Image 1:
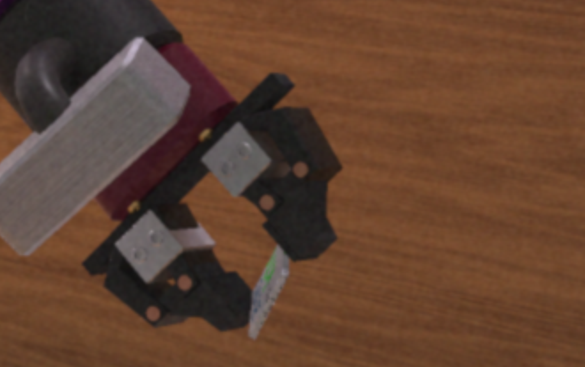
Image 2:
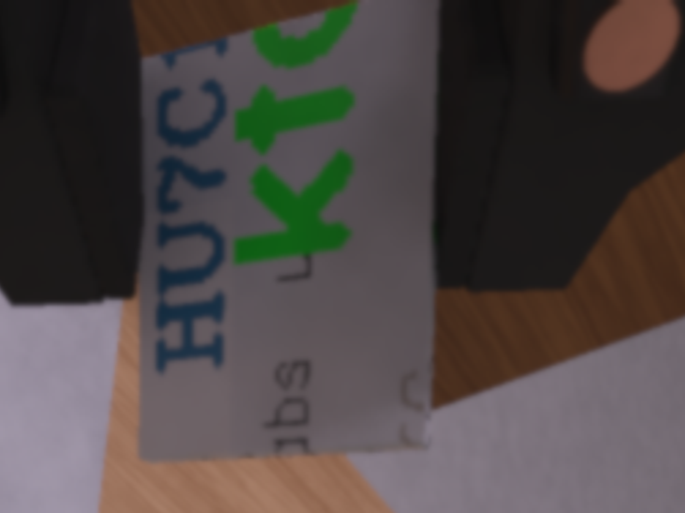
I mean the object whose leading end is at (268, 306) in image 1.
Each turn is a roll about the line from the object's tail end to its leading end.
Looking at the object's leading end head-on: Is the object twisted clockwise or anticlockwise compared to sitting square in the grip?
anticlockwise
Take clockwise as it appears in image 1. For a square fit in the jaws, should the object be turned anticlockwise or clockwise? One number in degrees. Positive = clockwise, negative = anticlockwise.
+18
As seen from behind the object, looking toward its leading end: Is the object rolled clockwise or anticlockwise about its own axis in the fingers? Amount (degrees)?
18° clockwise
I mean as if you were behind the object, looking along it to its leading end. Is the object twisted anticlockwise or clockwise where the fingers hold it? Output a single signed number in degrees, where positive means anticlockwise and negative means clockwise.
-18
